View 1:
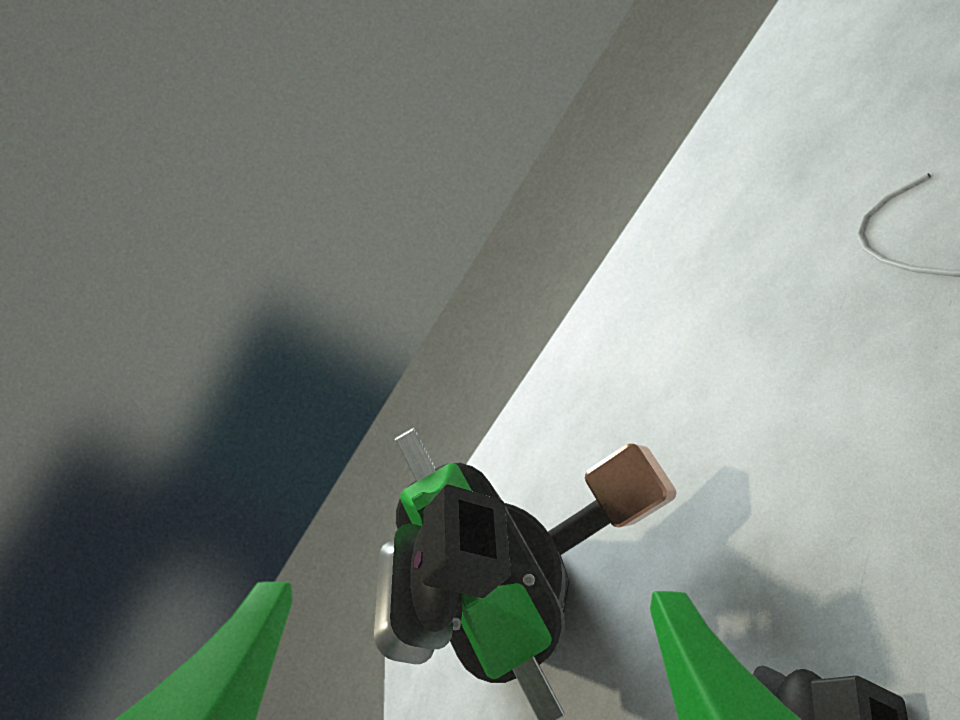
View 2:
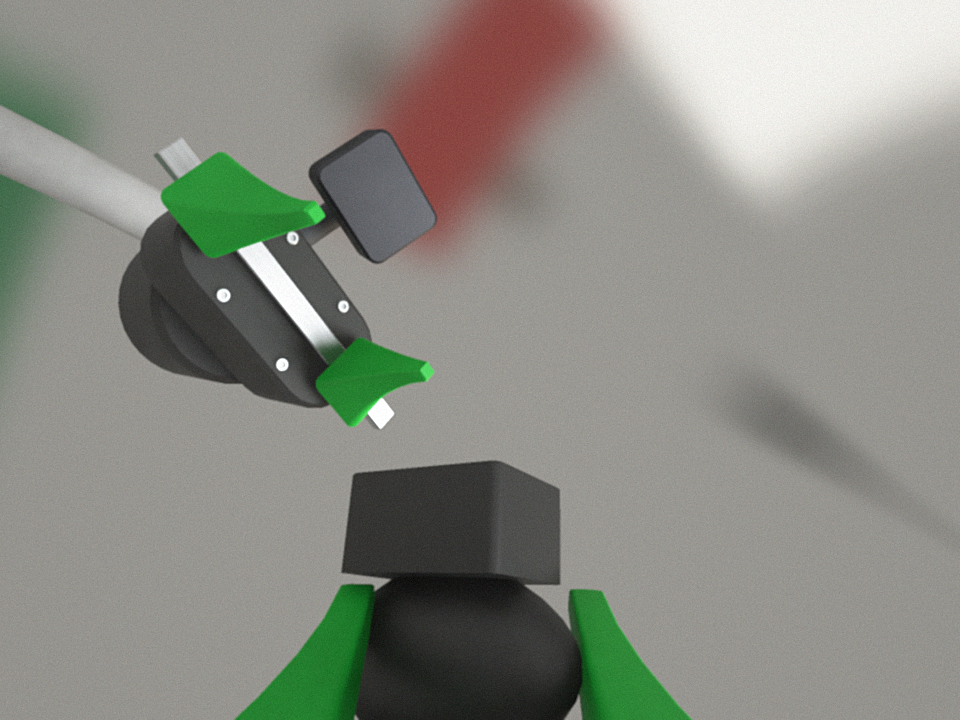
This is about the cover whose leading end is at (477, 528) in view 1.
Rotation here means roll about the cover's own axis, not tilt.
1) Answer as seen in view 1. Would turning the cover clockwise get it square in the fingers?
No
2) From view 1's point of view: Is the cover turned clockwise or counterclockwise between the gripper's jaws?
Clockwise
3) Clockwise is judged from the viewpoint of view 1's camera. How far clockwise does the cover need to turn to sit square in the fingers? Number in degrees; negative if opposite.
-30.9
